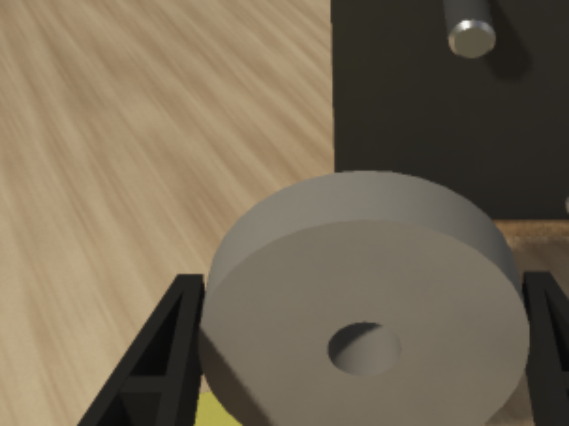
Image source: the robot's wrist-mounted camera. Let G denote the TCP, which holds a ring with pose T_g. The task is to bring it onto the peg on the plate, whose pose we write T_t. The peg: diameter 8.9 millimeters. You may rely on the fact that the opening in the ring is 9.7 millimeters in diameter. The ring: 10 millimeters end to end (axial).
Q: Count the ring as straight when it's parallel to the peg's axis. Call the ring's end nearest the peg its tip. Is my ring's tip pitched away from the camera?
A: Yes.

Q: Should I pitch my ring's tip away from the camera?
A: No.

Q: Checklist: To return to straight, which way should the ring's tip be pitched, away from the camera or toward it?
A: The tip should be pitched 3° toward the camera.

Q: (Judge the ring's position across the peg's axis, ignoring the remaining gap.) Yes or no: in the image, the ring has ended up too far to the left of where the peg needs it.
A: Yes

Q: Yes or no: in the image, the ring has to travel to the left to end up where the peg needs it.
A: No

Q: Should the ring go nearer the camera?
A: Yes

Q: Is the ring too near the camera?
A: No

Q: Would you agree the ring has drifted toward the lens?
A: No
